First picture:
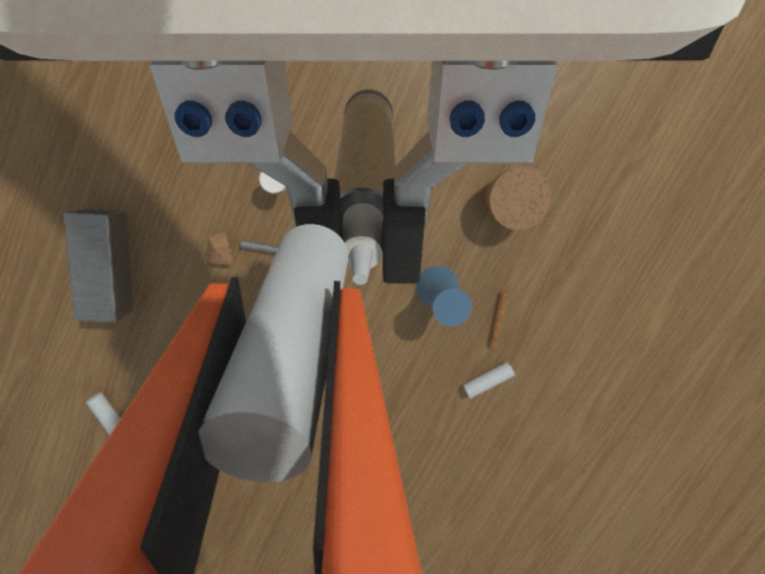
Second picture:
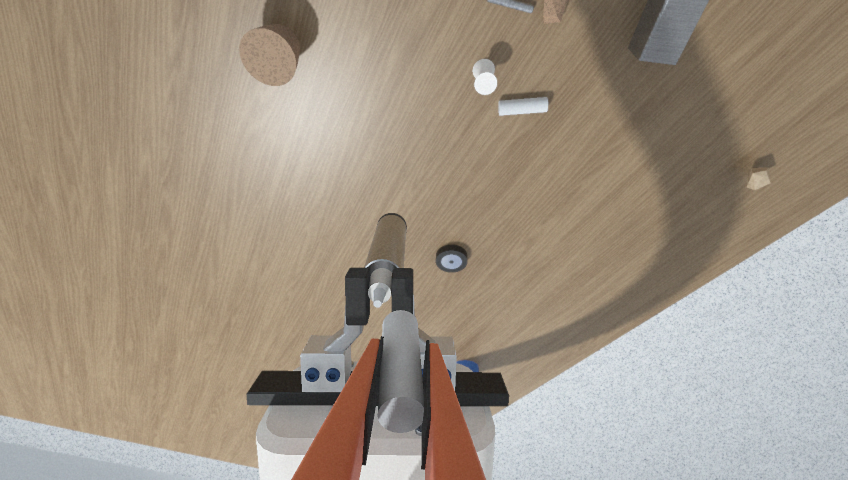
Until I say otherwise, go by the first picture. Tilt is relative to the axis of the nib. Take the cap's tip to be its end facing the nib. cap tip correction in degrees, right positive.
-3
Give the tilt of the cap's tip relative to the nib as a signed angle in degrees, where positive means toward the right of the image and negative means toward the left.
+3°
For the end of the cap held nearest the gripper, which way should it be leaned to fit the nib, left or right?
right
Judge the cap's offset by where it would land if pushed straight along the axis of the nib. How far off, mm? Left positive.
9.4 mm
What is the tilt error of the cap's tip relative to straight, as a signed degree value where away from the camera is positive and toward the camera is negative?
+4°
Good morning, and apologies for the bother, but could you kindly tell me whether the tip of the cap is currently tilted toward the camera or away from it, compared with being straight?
Away
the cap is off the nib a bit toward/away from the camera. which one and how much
toward, 6.1 mm
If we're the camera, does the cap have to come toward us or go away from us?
away from us
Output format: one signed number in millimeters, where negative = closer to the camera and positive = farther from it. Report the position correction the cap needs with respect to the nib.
6.1
